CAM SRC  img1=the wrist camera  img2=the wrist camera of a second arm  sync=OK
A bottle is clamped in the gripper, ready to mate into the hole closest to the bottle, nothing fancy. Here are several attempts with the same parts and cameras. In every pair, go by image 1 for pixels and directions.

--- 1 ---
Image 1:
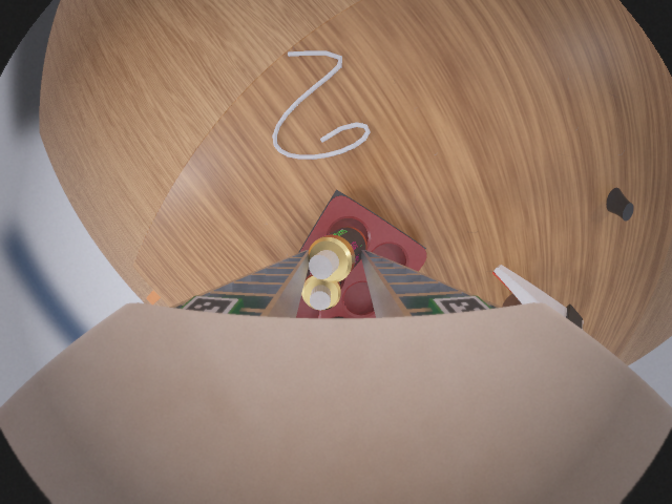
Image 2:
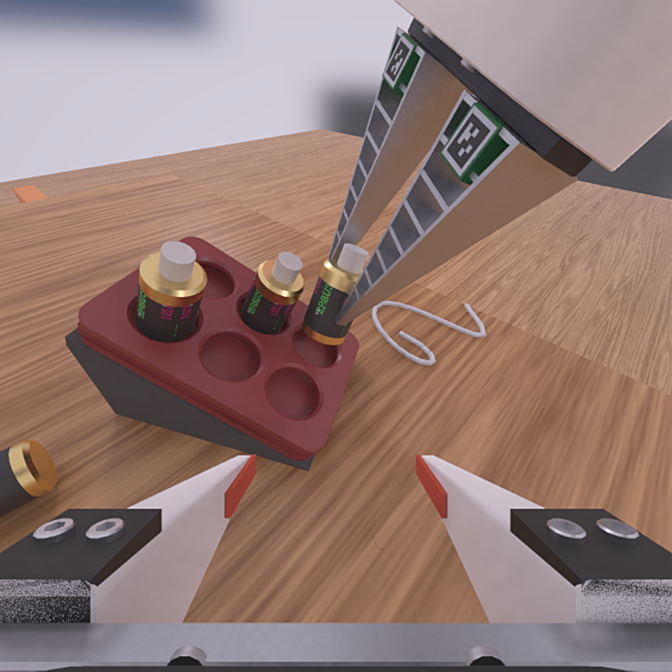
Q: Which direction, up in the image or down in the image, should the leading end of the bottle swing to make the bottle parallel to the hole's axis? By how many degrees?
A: down, 1.5°
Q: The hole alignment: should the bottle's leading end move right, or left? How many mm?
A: 0 mm
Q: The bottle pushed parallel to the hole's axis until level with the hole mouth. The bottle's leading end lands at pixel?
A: (348, 241)
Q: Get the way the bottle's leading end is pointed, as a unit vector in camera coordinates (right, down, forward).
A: [0.33, -0.25, 0.91]

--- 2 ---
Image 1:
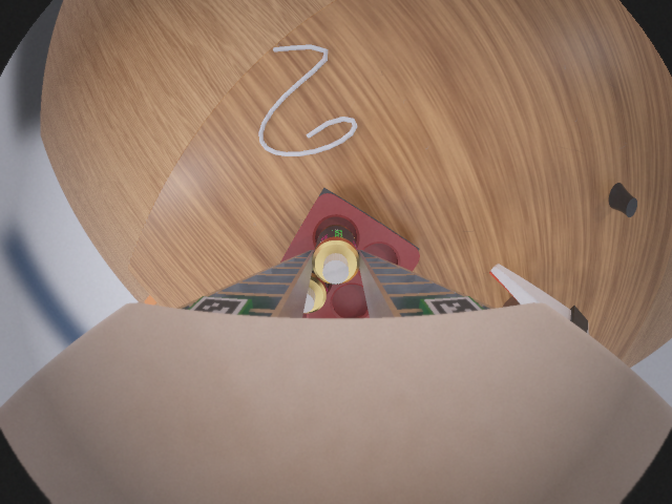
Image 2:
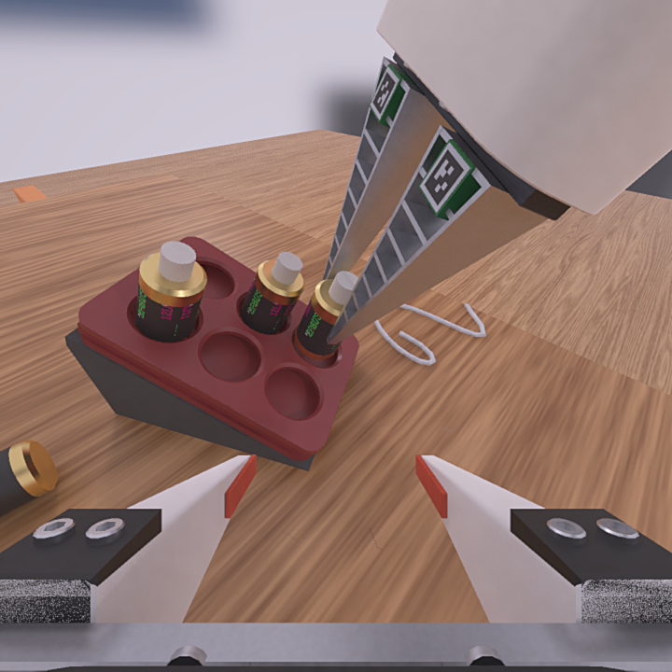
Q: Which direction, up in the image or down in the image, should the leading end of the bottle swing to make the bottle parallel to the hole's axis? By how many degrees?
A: down, 6.8°
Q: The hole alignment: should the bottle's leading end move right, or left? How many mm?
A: 0 mm
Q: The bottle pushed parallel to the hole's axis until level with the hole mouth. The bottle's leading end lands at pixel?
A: (336, 241)
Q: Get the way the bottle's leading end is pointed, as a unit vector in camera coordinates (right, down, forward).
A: [0.01, -0.33, 0.94]

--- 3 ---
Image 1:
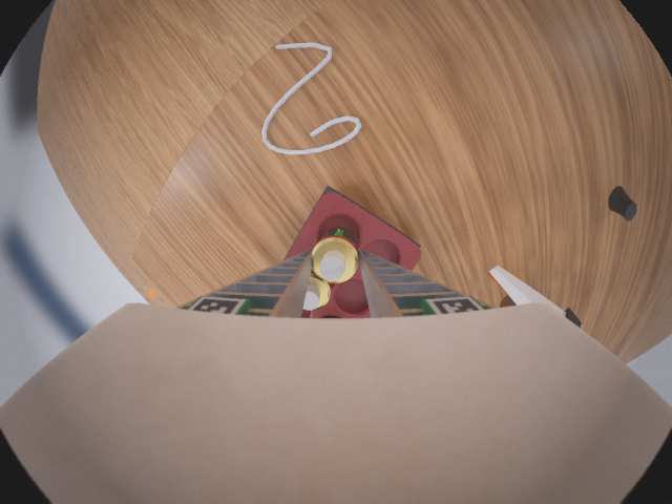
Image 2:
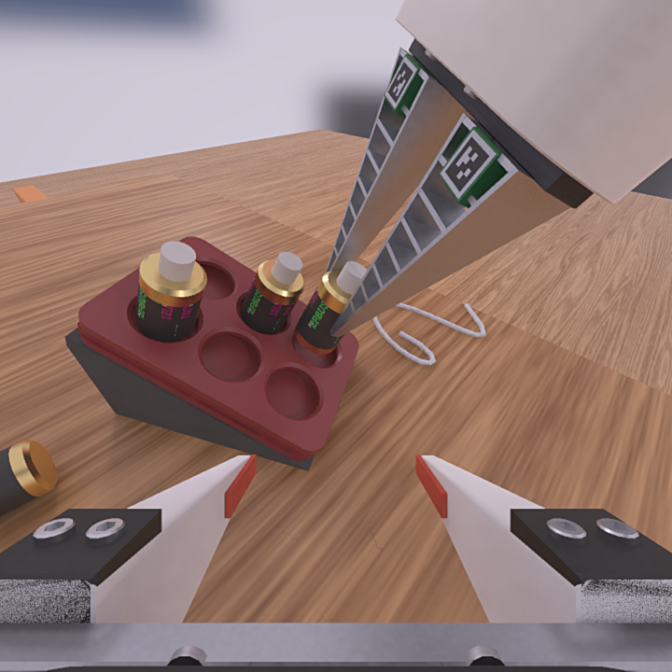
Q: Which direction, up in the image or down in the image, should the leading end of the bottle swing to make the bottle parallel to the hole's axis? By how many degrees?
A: 0.0°
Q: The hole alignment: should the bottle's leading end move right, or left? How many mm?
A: 0 mm
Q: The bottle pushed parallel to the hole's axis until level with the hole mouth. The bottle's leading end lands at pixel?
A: (339, 242)
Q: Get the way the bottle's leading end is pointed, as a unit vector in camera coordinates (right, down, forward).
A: [0.09, -0.26, 0.96]
